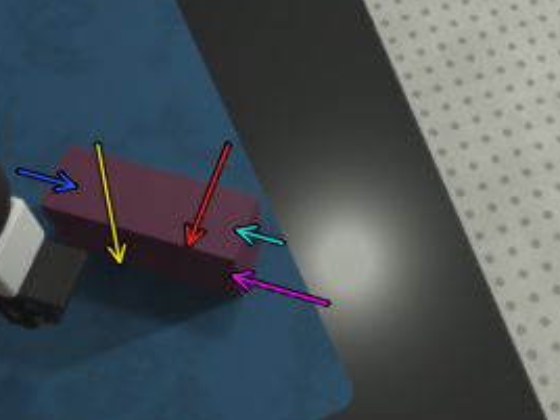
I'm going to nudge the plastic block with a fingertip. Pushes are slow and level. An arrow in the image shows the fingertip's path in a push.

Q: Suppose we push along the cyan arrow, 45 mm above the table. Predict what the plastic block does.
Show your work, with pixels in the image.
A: The push goes from (283, 243) to (237, 230).
In the image, it goes mostly left.
The center of mass is at (156, 221). Projected to the push's height, it's at (150, 206).
The push's line passes through the center of mass.
Pushing left, through the center of mass, slides it with almost no turn.
Answer: It slides along with almost no turn.
